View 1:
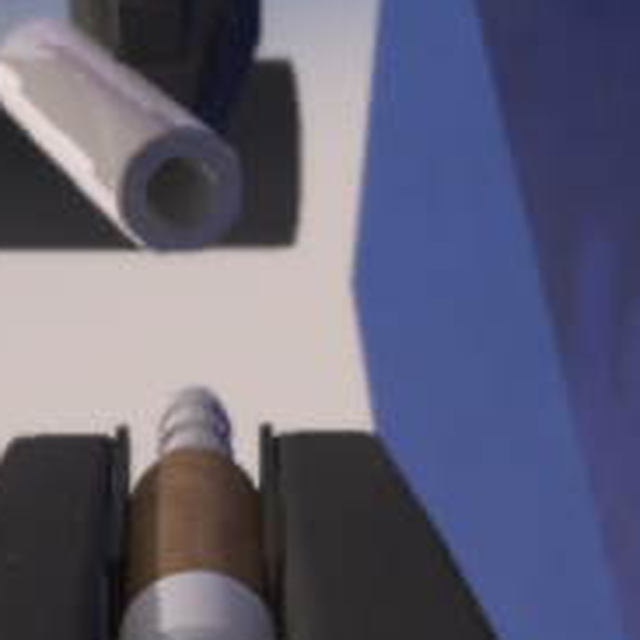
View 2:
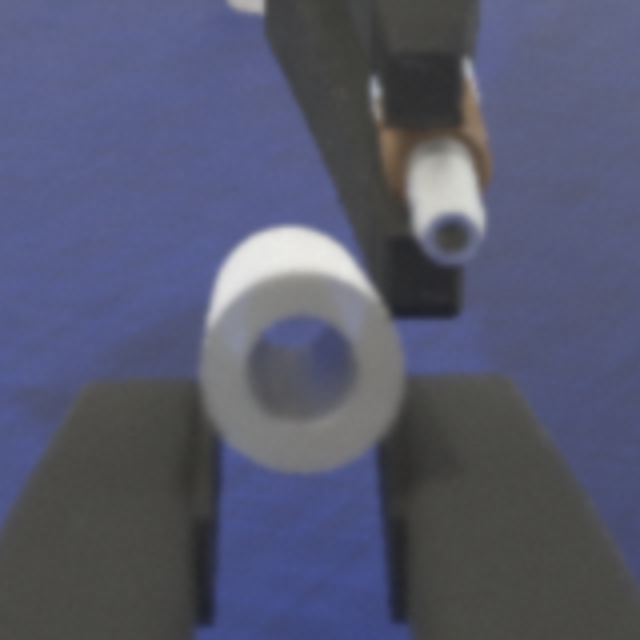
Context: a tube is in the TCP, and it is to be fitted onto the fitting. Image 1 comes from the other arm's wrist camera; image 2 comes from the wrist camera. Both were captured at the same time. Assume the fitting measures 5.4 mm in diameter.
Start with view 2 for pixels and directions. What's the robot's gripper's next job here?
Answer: Swing the tube's tail end 2 degrees to the left and 16 degrees further from the camera, pivoting on its leading end. Shift the tube 0.0120 m to the right and 0.0019 m further from the camera. Then push it straight on.

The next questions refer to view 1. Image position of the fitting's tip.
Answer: (194, 412)

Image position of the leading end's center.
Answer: (181, 193)

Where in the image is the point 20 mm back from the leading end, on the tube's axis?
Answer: (115, 133)

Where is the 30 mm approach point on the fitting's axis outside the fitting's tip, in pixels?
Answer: (192, 282)

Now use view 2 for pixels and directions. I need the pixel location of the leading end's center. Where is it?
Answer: (289, 303)

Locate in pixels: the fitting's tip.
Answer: (452, 237)

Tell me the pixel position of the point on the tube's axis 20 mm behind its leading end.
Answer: (294, 328)

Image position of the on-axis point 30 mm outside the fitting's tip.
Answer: (482, 394)

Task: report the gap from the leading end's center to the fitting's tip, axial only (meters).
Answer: 0.0153

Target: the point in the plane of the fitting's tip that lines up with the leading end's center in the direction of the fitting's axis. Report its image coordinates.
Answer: (288, 230)

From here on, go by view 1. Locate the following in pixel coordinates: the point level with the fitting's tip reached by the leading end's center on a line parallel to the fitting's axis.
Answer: (180, 254)

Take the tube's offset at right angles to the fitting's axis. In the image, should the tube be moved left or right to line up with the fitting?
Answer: Right

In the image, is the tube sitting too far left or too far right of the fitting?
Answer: Left
